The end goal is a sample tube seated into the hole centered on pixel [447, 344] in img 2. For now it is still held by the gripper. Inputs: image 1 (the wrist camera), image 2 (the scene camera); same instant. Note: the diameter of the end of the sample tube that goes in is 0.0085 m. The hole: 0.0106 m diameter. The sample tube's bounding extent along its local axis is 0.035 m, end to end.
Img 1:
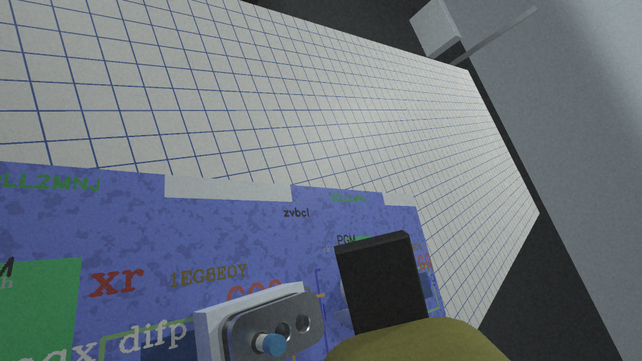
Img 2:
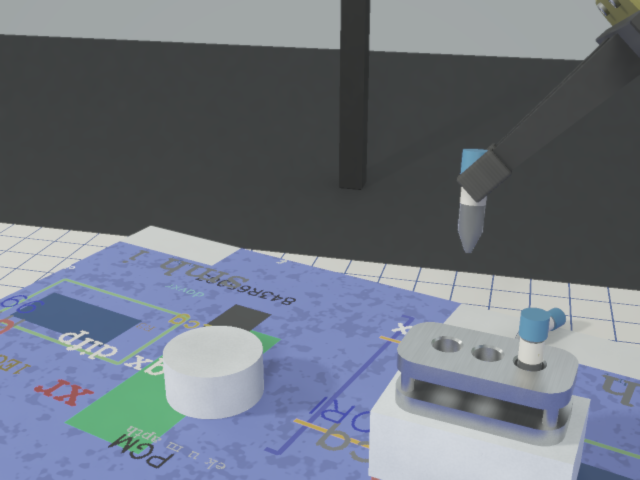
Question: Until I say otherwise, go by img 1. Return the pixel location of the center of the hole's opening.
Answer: (303, 323)

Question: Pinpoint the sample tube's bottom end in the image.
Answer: (334, 314)

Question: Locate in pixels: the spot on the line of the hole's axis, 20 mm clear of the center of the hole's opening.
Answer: (322, 324)

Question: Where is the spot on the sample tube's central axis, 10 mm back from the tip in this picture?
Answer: (348, 318)

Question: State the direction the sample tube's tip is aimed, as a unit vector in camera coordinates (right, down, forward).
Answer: [-0.66, 0.15, 0.74]

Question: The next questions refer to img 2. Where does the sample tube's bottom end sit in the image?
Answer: (467, 252)

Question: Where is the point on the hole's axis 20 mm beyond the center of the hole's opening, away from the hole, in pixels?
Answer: (450, 296)

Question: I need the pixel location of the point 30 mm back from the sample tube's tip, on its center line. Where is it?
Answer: (476, 165)

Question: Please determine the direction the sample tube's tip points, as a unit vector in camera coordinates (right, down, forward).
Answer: [-0.06, 0.97, 0.22]

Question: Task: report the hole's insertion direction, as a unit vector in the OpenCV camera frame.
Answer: [0.00, 0.92, 0.39]

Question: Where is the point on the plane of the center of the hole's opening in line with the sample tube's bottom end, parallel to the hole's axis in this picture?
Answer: (459, 358)

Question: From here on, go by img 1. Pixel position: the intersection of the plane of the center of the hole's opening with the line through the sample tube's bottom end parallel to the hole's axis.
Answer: (291, 313)

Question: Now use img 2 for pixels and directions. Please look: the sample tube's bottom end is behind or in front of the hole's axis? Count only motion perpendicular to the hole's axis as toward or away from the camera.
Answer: in front

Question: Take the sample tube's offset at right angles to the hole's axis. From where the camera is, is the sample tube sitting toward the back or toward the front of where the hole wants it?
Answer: front

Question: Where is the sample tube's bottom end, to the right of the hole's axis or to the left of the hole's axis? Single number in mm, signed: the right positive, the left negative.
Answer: +4.9

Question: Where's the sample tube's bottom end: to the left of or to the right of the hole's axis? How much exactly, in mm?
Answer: right, 4.9 mm

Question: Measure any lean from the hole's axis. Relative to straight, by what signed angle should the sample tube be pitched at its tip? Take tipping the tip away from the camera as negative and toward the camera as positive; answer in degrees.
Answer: -11°

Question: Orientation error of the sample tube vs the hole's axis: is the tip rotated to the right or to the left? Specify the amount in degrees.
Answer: left, 1°
